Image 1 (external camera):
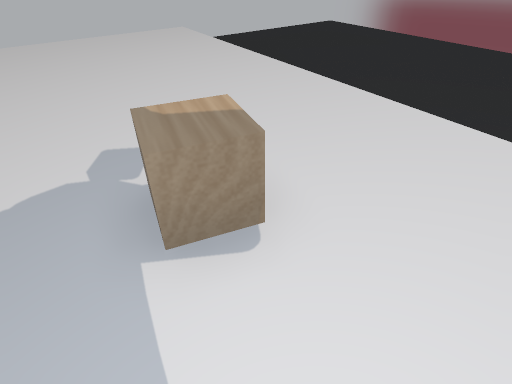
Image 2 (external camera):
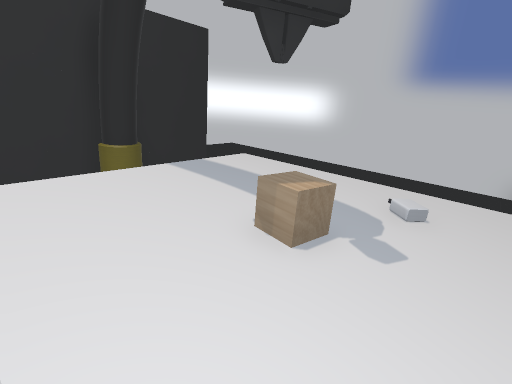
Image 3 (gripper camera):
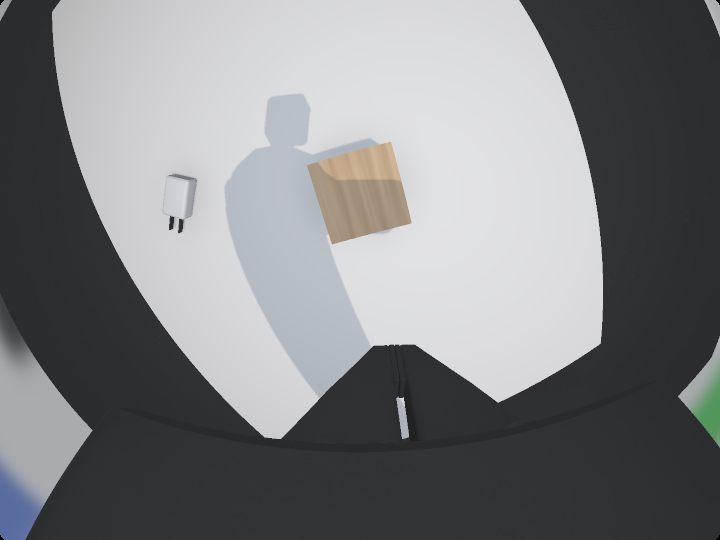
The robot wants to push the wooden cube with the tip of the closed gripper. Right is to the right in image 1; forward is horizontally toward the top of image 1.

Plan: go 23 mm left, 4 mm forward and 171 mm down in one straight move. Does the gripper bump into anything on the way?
Yes
